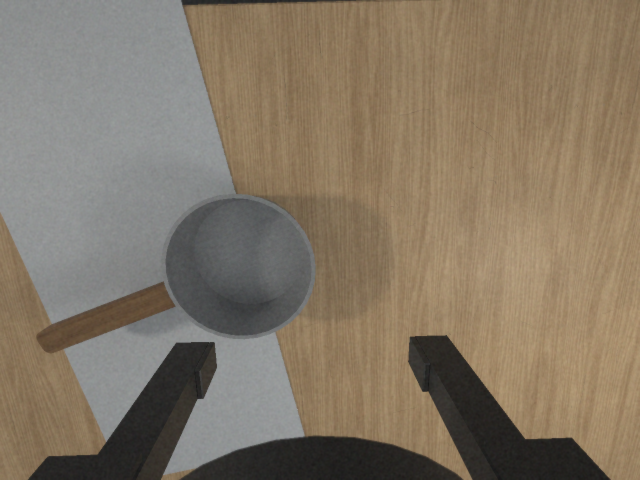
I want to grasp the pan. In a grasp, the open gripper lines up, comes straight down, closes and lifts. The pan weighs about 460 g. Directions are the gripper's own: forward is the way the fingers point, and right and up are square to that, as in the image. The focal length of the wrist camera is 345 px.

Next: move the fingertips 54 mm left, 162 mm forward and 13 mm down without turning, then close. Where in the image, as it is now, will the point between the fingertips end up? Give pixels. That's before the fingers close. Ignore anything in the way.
(250, 265)

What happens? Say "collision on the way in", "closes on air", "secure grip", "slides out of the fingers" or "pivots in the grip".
collision on the way in

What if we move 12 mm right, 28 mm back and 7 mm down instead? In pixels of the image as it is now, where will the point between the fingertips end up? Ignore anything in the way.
(346, 411)

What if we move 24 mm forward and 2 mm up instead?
(312, 321)

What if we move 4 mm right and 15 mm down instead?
(322, 382)

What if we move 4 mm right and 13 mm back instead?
(322, 370)
